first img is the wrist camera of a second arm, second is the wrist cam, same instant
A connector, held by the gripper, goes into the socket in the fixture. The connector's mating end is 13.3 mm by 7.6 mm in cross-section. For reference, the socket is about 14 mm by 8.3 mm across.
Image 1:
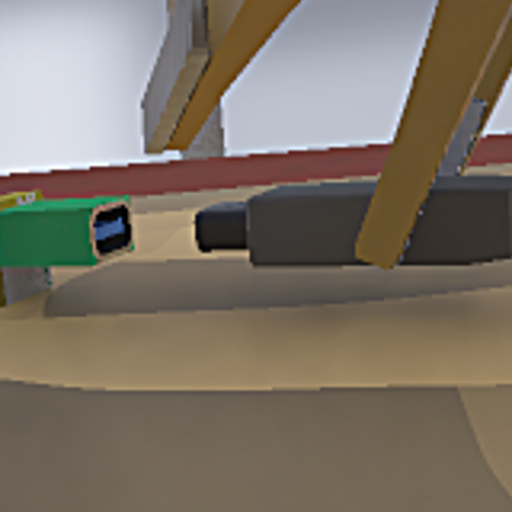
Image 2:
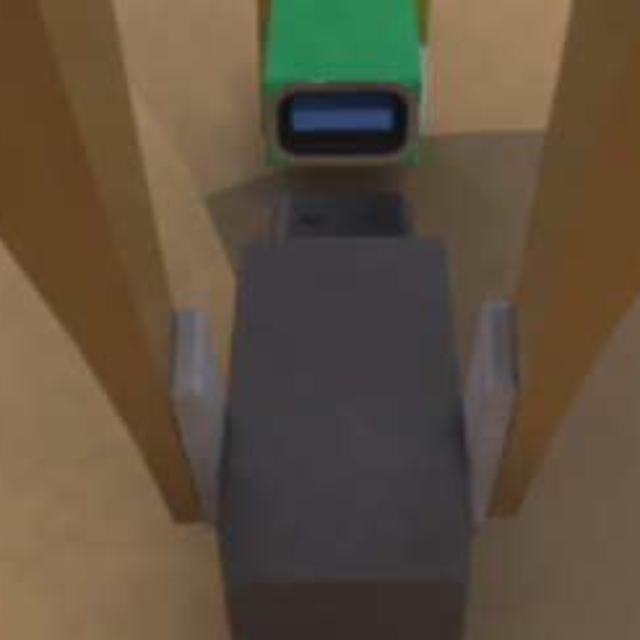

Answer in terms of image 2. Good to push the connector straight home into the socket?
Yes. It's lined up and straight, so guide it straight in.
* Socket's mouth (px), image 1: [112, 229]
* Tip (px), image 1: [210, 226]
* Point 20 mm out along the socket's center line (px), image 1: [207, 226]
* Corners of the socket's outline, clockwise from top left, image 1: [91, 214], [128, 203], [132, 244], [96, 258]
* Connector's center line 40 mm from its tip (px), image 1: [439, 219]
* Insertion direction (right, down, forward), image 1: [-0.84, -0.02, 0.54]
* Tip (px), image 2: [342, 224]
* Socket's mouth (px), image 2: [342, 123]
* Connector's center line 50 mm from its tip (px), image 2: [346, 613]
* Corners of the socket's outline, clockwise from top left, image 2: [276, 91], [409, 90], [406, 155], [278, 157]
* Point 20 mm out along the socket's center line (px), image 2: [342, 221]
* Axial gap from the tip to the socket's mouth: 20.5 mm
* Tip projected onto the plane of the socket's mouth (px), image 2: [342, 123]
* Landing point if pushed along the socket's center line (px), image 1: [112, 230]
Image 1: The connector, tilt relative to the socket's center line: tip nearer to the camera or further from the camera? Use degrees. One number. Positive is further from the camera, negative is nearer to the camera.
0
